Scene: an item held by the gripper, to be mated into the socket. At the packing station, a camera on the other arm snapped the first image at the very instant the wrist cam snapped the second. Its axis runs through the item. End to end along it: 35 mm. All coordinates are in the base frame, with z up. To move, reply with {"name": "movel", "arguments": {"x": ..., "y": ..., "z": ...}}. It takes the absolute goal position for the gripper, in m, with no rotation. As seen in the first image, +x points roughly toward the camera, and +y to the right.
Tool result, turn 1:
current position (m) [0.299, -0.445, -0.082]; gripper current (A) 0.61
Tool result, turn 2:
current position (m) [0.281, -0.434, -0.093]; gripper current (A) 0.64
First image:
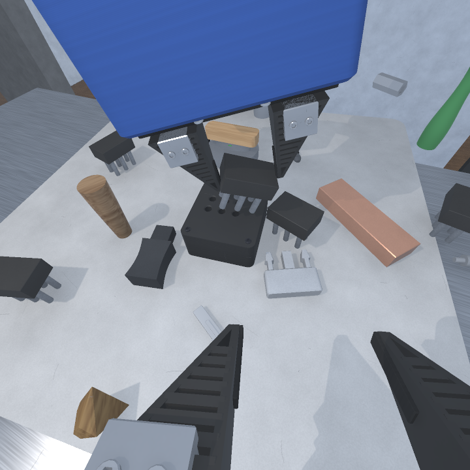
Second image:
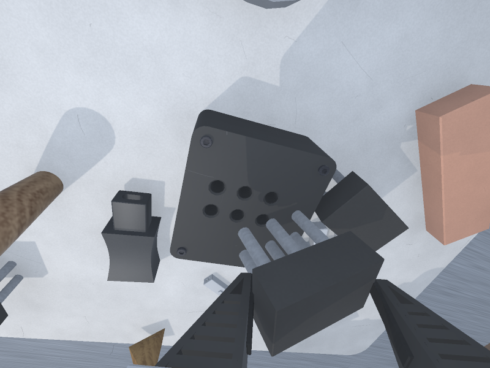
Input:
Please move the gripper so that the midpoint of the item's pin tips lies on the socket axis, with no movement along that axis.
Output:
{"name": "movel", "arguments": {"x": 0.274, "y": -0.446, "z": -0.093}}
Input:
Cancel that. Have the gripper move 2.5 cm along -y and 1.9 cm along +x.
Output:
{"name": "movel", "arguments": {"x": 0.300, "y": -0.459, "z": -0.093}}
